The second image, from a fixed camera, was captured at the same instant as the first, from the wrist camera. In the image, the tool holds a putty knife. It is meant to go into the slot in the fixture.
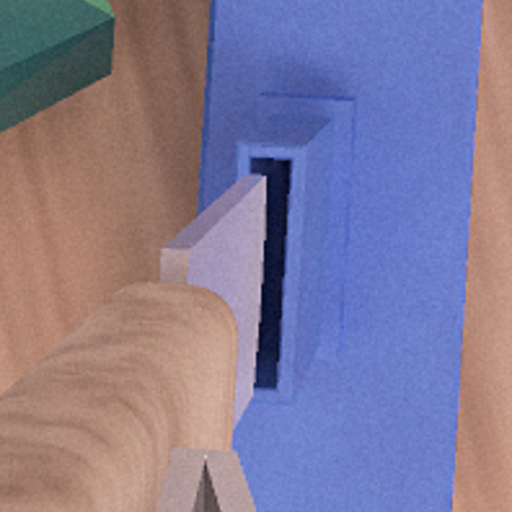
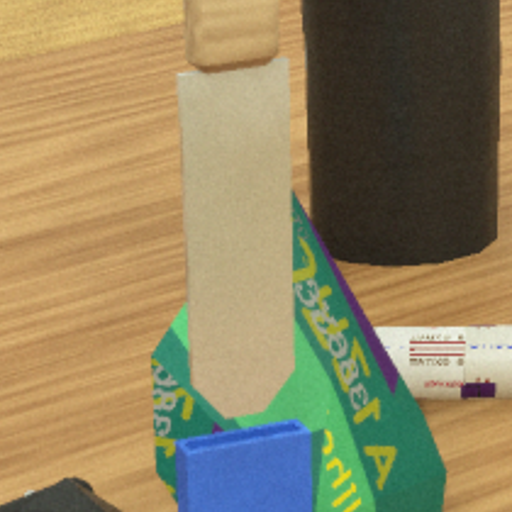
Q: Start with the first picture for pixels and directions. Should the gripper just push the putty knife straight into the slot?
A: Yes. It's lined up and straight, so slide it straight in.
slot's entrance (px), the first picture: (263, 273)
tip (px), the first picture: (257, 274)
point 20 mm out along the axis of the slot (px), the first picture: (243, 300)
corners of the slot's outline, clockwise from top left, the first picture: (249, 157), (290, 159), (276, 389), (235, 387)
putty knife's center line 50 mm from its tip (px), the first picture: (196, 354)
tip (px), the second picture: (243, 414)
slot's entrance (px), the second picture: (242, 435)
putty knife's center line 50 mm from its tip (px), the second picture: (235, 166)
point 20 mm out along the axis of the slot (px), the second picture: (239, 340)
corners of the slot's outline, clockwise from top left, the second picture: (184, 441), (293, 421), (300, 428), (191, 448)
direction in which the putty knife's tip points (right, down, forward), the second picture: [0.10, 0.89, 0.45]
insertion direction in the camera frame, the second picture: [0.10, 0.89, 0.45]
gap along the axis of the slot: 4.2 mm
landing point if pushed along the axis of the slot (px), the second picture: (244, 434)
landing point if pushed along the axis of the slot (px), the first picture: (261, 268)
